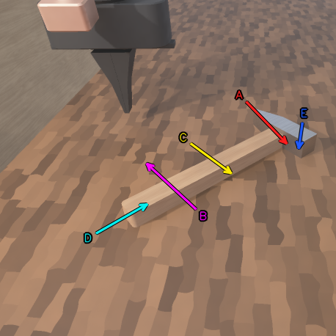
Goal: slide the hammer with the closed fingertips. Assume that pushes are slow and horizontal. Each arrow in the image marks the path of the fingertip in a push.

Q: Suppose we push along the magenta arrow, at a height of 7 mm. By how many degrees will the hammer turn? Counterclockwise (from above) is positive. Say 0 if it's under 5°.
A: -28
